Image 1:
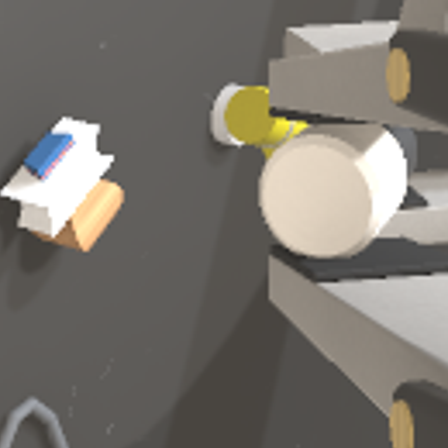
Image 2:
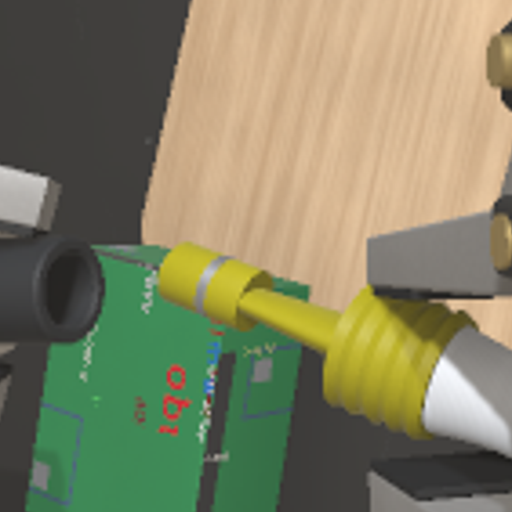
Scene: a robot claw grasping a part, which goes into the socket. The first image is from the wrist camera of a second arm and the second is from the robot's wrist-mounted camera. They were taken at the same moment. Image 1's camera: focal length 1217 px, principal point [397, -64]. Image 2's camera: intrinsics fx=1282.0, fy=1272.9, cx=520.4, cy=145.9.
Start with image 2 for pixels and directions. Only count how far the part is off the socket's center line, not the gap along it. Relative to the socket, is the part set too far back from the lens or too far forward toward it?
Too far back from the lens, 19.5 mm.
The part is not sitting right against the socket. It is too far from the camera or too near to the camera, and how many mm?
Too far from the camera, by 19.5 mm.
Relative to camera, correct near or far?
Near
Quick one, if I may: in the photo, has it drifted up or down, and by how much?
Up, 2.3 mm
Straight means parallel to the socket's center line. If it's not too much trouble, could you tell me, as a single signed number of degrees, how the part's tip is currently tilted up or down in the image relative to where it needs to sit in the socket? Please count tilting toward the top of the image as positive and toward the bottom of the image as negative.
+19.7°
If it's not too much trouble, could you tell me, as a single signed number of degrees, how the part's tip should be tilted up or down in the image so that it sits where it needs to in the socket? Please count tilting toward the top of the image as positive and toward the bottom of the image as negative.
-19.7°
